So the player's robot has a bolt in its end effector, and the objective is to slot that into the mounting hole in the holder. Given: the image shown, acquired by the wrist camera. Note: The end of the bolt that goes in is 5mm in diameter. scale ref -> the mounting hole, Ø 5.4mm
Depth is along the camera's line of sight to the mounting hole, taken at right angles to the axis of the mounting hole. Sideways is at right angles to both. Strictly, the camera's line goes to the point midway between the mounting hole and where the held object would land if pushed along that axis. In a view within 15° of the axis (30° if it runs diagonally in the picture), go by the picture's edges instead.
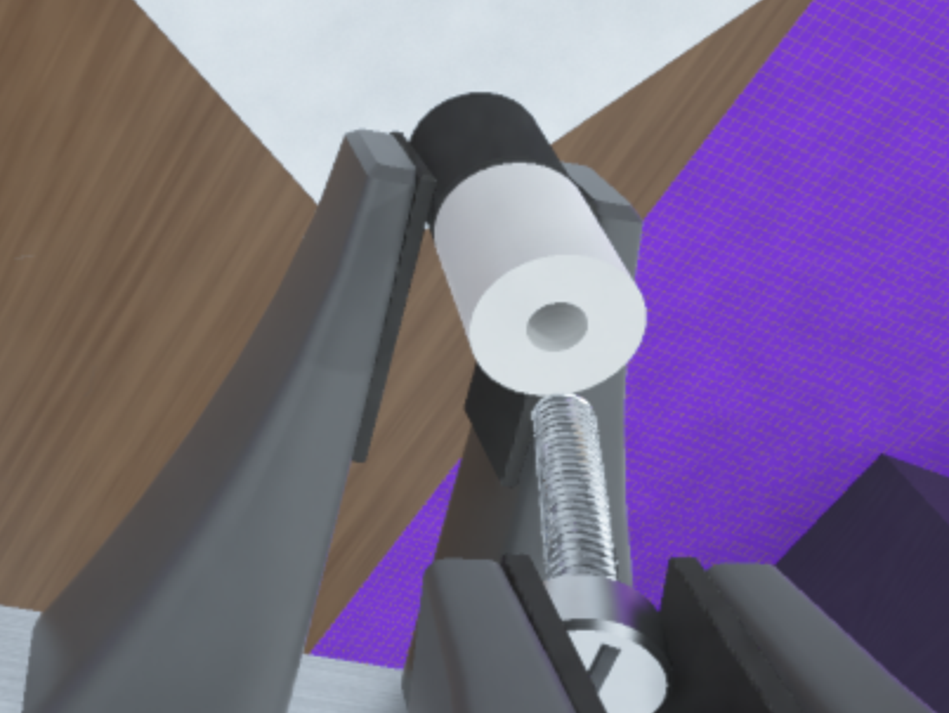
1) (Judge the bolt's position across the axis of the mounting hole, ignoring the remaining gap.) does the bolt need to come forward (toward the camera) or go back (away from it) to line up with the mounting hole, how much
forward, 2.2 mm
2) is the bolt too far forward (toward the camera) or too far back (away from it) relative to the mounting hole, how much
too far back, 2.2 mm
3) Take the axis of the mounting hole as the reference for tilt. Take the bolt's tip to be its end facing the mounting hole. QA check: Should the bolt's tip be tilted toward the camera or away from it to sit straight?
The tip should be tilted 5.7° toward the camera.
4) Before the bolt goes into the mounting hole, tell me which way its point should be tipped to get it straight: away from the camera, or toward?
Toward
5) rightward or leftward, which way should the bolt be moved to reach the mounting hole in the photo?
rightward
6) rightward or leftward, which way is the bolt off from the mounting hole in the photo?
leftward
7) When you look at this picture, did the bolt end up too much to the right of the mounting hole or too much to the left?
left
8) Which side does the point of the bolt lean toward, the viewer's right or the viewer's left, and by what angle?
The viewer's right, 10.4°
